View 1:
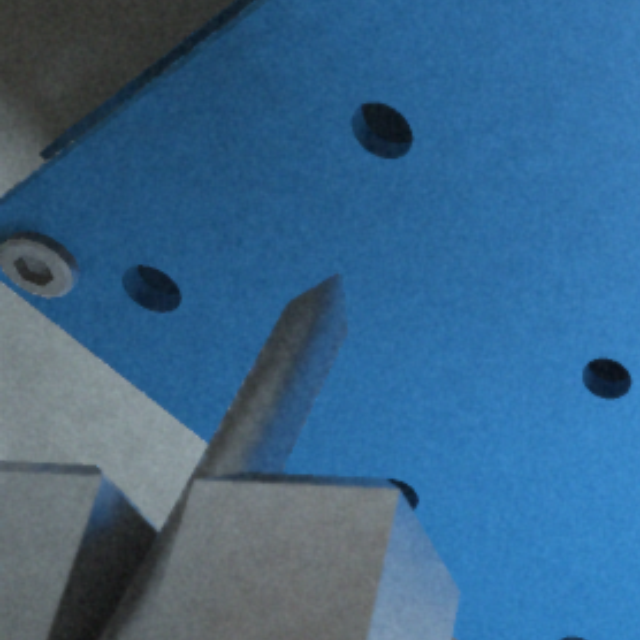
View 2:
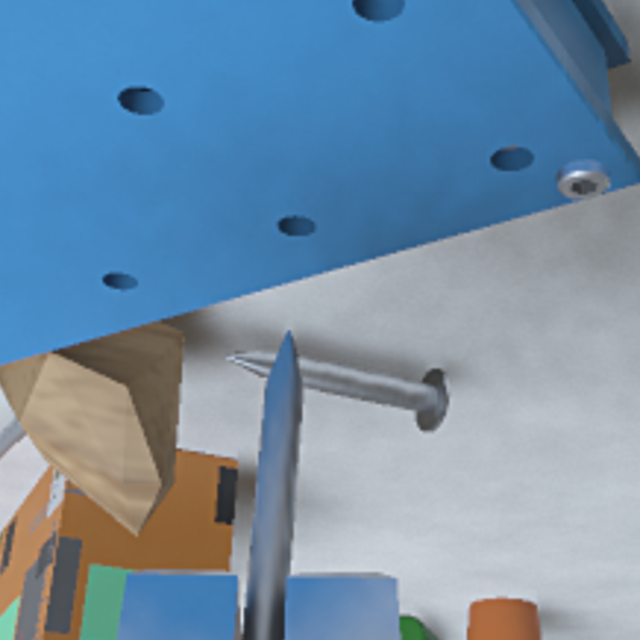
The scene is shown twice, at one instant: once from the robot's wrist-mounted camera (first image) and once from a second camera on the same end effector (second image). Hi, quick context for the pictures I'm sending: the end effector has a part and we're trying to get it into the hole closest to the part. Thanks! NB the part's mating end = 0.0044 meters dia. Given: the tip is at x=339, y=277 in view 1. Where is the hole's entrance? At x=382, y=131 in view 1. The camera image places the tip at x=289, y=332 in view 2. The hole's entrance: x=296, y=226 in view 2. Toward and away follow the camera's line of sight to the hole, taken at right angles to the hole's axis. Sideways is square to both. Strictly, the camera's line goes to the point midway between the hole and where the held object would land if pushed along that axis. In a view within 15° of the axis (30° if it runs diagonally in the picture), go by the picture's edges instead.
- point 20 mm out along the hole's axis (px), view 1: x=311, y=244
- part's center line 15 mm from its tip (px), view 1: x=282, y=386
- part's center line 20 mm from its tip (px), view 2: x=275, y=501
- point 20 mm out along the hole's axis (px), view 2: x=288, y=372
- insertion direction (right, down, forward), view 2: [0.03, -0.87, 0.49]
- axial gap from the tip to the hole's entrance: 16.9 mm
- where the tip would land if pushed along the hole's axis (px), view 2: x=296, y=207
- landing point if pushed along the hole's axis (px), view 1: x=393, y=180

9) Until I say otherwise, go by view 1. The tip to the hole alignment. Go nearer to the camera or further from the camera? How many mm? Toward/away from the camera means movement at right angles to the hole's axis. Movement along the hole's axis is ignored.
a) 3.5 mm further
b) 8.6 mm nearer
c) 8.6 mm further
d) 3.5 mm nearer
d

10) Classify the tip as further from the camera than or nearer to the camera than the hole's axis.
further

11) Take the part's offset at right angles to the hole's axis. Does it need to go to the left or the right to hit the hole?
left

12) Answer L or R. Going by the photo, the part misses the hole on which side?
R
